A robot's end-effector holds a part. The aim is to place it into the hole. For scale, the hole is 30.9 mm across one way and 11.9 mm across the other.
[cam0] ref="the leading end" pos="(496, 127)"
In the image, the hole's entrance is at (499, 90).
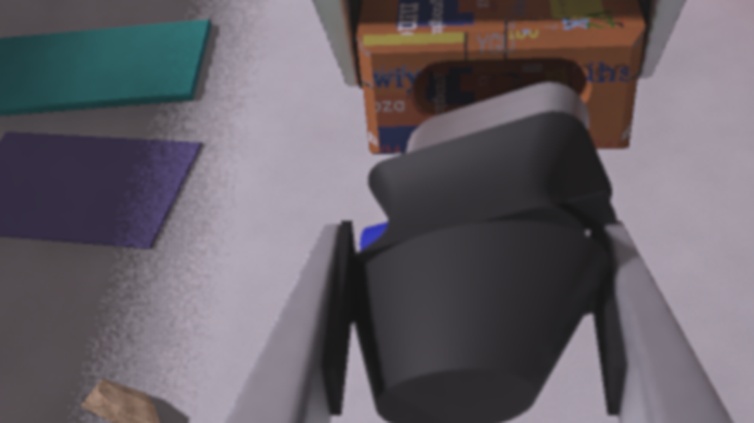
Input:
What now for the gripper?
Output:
Swing the part's back end 7.0° right, pivoting on its leading end. Twist it 23.2° clockwise, as seen from its back end. Shift the part 1 mm right and 3 mm away from the camera. Then push it straight in.
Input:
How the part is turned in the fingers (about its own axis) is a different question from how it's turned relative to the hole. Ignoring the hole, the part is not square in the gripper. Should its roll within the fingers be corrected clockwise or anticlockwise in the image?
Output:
Clockwise
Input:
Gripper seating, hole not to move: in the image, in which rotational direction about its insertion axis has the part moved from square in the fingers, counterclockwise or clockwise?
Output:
Counterclockwise
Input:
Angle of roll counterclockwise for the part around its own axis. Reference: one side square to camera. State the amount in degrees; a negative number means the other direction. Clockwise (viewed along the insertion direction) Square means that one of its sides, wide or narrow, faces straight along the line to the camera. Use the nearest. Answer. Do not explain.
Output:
30.0
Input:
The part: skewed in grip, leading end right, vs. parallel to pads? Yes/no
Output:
yes
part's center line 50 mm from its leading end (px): (459, 363)
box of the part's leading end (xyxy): [415, 83, 583, 167]
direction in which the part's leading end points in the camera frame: [0.17, -0.70, 0.70]
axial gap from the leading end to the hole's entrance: 16 mm
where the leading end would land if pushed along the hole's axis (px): (494, 75)
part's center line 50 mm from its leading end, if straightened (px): (508, 359)
